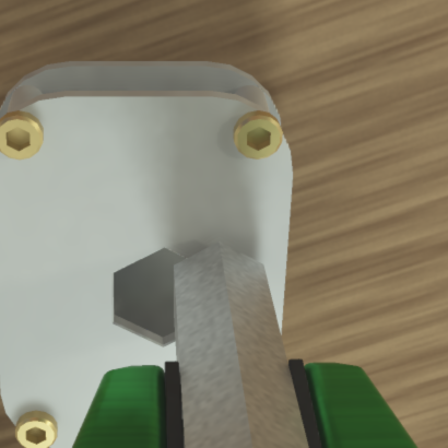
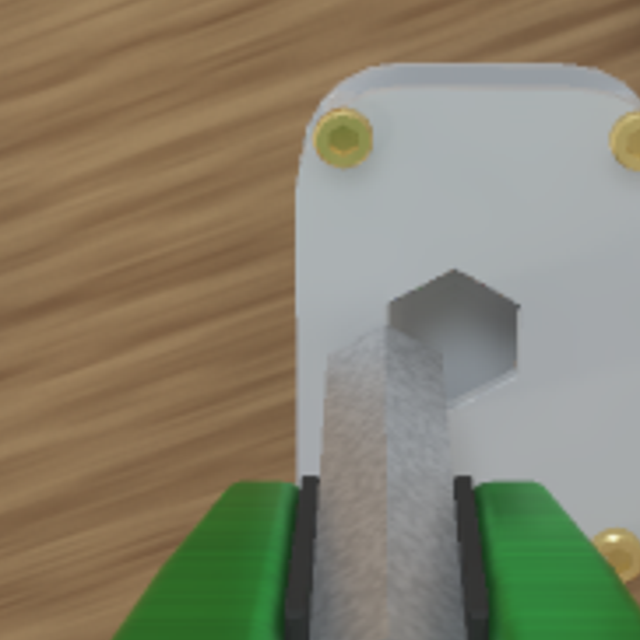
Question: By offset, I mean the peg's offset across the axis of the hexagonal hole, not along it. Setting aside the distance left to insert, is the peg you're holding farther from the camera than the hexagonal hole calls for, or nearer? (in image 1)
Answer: Nearer
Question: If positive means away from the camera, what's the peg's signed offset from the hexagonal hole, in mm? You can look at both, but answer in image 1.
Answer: -3.2 mm
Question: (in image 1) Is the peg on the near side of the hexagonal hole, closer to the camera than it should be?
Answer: Yes
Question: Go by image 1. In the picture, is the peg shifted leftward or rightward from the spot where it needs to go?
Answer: It's shifted rightward.
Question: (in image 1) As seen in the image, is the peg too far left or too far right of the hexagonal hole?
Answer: Too far right
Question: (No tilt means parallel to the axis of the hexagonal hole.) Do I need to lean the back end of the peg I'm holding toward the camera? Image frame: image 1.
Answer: No.
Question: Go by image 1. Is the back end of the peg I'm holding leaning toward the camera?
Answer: Yes.
